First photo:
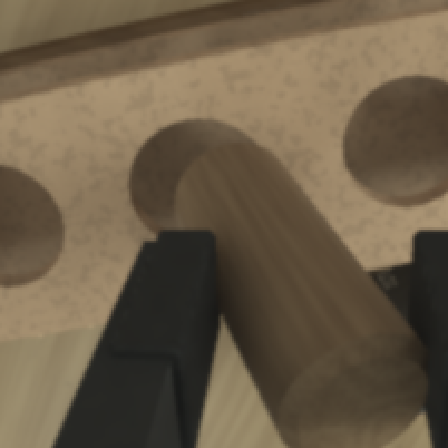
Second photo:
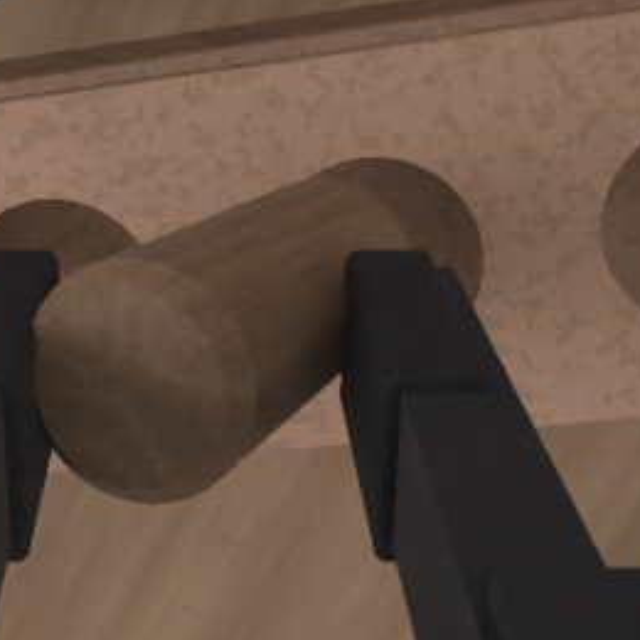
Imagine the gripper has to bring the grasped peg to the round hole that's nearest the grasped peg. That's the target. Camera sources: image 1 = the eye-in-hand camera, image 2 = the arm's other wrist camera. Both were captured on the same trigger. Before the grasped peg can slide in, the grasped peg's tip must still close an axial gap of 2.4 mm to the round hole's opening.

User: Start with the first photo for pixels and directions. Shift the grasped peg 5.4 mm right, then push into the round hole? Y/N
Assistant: No. That move goes the wrong way. Swing the grasped peg's tail end 14° left and 5° towards the camera, pivoting on its tip. Shift the grasped peg 5.4 mm left. Then push it straight in.
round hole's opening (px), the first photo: (200, 186)
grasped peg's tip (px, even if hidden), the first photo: (229, 192)
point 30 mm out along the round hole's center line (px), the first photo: (200, 269)
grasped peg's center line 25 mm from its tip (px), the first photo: (275, 267)
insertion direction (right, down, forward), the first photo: [-0.14, -0.38, 0.91]
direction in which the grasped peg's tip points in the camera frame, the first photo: [-0.37, -0.44, 0.82]
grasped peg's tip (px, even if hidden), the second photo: (328, 264)
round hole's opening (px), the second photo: (373, 263)
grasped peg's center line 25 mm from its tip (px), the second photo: (259, 307)
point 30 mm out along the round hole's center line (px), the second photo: (367, 345)
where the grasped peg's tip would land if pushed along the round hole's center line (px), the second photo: (329, 259)
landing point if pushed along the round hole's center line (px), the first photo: (229, 186)
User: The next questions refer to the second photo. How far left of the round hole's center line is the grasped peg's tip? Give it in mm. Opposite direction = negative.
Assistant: 5.4
